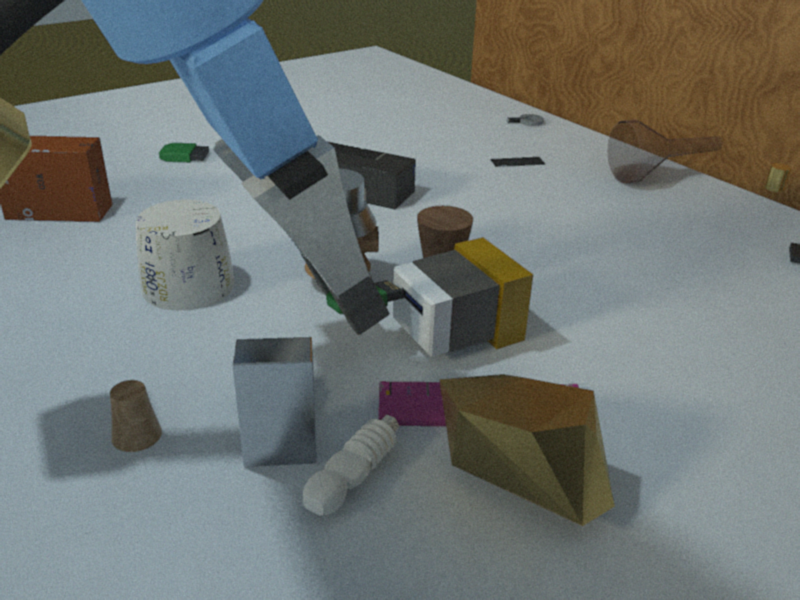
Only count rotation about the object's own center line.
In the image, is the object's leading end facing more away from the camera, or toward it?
Away
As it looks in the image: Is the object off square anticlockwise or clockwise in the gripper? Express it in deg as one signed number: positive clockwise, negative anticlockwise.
-14
